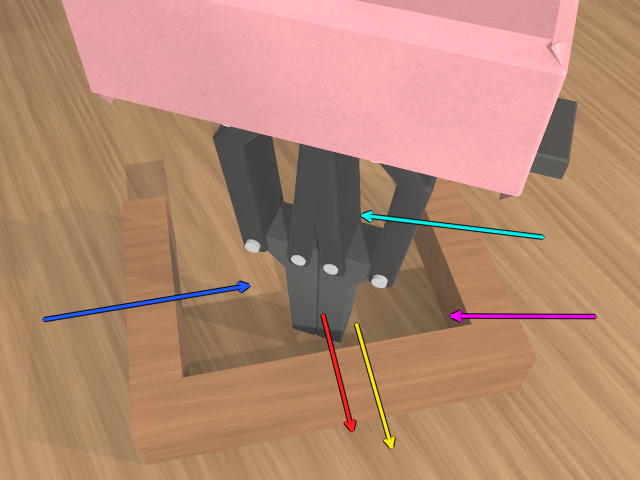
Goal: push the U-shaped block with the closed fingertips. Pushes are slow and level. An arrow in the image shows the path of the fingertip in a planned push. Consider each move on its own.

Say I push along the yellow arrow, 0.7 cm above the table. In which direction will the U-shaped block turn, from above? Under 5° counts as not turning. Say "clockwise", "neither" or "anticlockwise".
clockwise

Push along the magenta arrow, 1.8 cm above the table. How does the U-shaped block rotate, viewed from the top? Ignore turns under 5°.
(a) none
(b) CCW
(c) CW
a

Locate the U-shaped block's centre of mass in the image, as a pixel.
[319, 323]
